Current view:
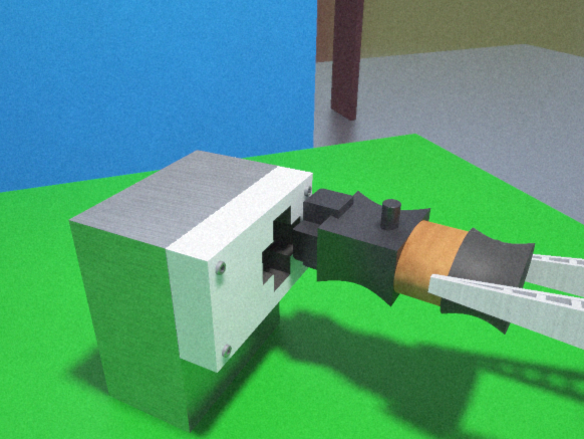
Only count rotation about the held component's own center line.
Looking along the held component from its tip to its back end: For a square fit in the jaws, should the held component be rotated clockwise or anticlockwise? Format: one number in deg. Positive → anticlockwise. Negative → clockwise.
17.2

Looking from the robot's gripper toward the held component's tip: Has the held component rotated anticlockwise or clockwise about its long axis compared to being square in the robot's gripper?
anticlockwise
